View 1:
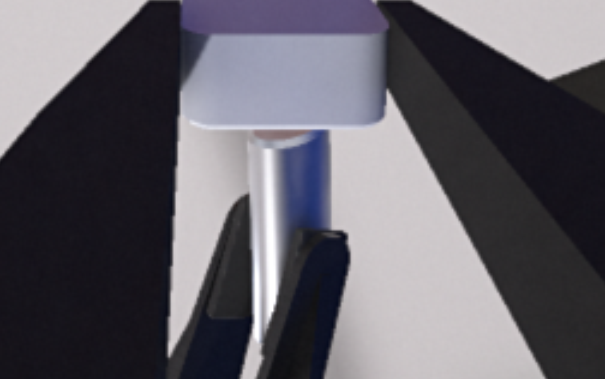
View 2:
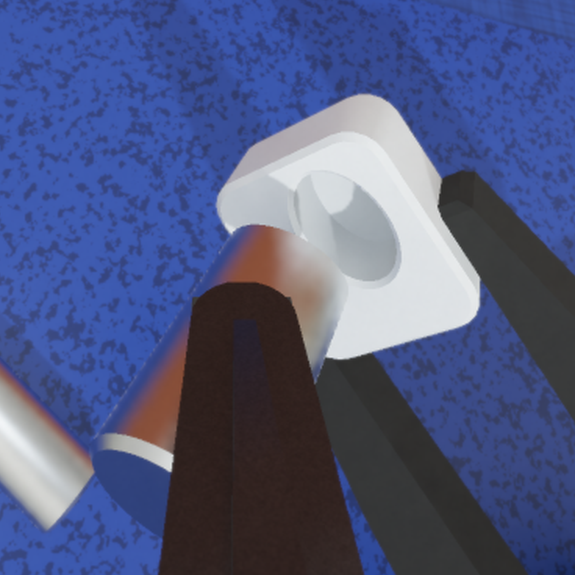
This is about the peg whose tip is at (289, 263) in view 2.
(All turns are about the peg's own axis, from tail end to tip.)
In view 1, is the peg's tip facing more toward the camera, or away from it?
toward

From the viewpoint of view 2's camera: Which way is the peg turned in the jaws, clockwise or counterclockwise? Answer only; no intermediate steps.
clockwise
